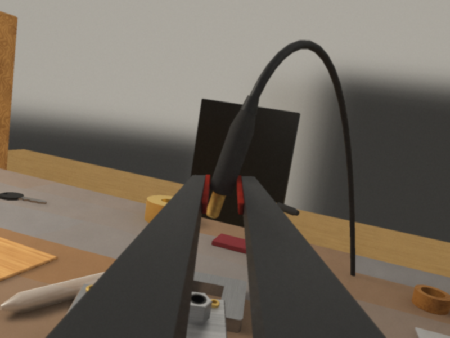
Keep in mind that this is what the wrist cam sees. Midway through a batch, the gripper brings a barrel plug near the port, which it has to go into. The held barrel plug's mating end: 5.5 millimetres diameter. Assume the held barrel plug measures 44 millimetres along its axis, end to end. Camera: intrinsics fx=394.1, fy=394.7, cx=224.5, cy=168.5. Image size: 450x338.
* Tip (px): (211, 216)
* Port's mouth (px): (197, 299)
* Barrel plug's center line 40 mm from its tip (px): (244, 122)
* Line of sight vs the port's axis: 57 deg
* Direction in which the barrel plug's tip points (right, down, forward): [-0.33, 0.93, 0.15]
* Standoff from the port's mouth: 40 mm
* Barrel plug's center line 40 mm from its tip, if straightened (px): (226, 119)
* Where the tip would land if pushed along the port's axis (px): (197, 303)
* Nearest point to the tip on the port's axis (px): (211, 213)

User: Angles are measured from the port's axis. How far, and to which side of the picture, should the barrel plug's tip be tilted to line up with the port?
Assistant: 10° to the right

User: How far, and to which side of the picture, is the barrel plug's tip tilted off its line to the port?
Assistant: 10° to the left

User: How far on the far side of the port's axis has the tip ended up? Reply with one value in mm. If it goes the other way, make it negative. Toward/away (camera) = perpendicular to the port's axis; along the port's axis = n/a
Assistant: -3

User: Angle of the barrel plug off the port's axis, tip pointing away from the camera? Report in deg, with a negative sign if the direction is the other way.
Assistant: -5

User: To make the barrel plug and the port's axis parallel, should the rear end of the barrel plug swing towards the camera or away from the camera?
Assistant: Towards
